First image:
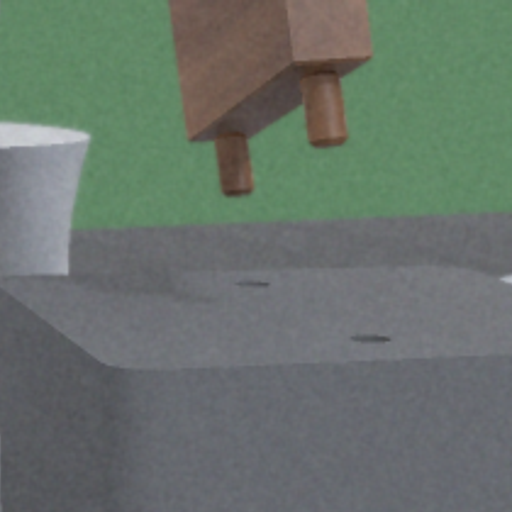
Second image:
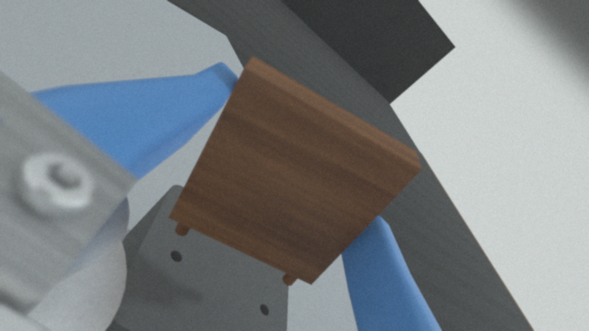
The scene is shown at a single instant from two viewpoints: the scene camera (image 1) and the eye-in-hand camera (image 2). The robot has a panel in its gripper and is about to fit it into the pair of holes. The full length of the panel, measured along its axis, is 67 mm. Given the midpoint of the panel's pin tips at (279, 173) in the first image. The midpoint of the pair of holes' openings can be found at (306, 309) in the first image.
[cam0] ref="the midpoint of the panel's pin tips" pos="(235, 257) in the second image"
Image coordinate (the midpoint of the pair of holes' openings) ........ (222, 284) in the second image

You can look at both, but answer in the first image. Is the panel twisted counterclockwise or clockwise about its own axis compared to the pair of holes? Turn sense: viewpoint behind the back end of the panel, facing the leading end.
clockwise

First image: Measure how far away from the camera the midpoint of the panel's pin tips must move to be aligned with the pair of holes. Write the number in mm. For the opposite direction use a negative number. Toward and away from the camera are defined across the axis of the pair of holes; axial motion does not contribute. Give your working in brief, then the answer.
The first image: leading end at (279, 173), pair of holes at (306, 309)
The second image: leading end at (235, 257), pair of holes at (222, 284)
Let g be the gap along the axis, d the offset away from the first image's camera, and s the offset to the right in the first image
s ≈ -3.5 mm
In the first image it looks 16.5 mm out along the axis: 0.99 g + 0.16 d = 16.5
In the second image it looks -4.6 mm across the axis (down is positive): -0.98 d - 0.17 s = -4.6
Solving: g = 15.8 mm, d = 5.3 mm
So: -5.3

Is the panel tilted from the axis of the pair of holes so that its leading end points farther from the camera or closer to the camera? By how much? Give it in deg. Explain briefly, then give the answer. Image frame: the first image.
If it were straight, the panel would be seen about 85° from end-on
It's seen about 97° from end-on
Its back end leans 97 - 85 = 12° farther from the camera, so its leading end points closer to the camera
So: closer, 12°

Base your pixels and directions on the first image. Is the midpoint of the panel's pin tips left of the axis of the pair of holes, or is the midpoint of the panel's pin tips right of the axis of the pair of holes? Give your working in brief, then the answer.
Leading end at (279, 173), pair of holes at (306, 309)
Gap along the axis ≈ 15.9 mm
Pushed straight in, it lands at (278, 302)
Its miss has a component of 28.1 px left
Scale that way ≈ 8.07 px/mm
Offset = 28.1 / 8.07 = 3.5 mm
So: left
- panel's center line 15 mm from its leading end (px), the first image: (263, 48)
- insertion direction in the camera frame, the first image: [-0.04, 0.95, 0.30]
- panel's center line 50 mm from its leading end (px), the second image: (306, 157)
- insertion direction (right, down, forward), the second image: [-0.68, 0.61, 0.40]
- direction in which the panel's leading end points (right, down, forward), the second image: [-0.49, 0.70, 0.53]
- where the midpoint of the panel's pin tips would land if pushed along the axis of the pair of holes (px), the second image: (208, 279)

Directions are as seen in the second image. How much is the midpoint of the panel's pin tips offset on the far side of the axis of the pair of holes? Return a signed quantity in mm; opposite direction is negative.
-4.3

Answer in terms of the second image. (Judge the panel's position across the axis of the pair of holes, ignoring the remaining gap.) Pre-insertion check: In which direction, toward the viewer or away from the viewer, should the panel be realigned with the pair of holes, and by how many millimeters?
Away from the viewer, 4.3 mm

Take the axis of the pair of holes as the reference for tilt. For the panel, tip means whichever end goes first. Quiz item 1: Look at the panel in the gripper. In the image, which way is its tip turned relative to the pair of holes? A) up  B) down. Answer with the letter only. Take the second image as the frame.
B

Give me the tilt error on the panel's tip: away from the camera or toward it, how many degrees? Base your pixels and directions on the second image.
Away from the camera, 10°

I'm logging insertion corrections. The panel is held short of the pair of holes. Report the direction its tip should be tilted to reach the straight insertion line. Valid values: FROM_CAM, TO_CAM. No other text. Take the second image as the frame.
TO_CAM
